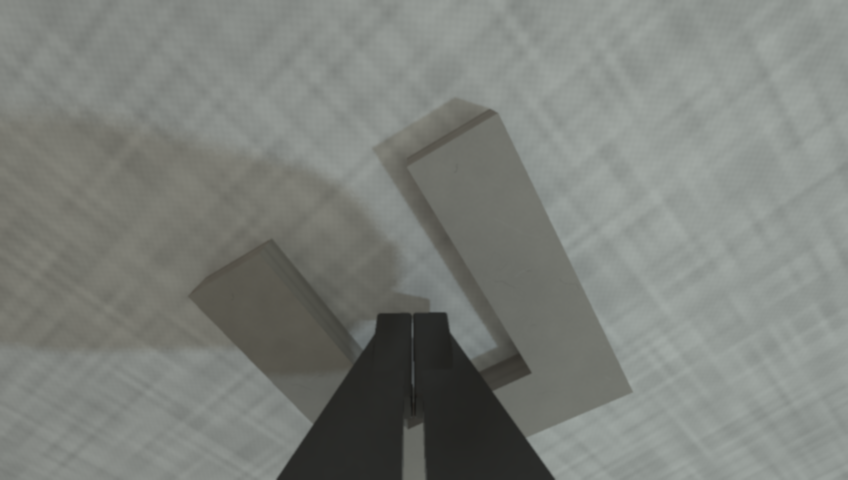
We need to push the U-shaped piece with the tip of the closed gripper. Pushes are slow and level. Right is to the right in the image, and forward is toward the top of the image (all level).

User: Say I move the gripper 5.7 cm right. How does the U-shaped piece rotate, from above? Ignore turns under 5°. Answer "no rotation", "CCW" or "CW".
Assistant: CW

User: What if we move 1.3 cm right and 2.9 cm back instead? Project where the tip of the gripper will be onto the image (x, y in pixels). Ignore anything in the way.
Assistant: (452, 395)
